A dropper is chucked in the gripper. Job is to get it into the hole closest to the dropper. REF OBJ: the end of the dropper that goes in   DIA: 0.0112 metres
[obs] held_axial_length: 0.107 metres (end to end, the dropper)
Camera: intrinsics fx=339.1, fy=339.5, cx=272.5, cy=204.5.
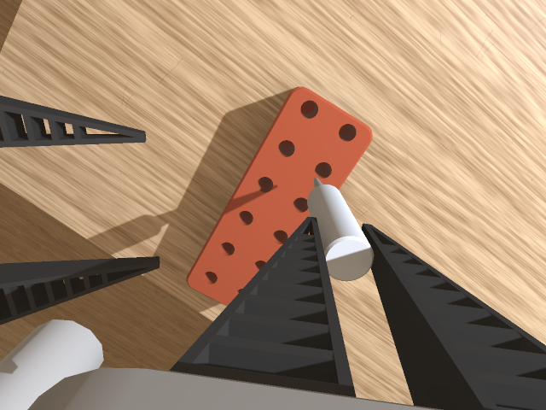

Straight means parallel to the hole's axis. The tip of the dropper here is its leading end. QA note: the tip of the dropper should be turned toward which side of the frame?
Right

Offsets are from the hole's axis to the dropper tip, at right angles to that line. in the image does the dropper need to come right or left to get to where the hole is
right

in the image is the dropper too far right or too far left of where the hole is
too far left

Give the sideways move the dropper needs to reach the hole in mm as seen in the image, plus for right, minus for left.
+7 mm
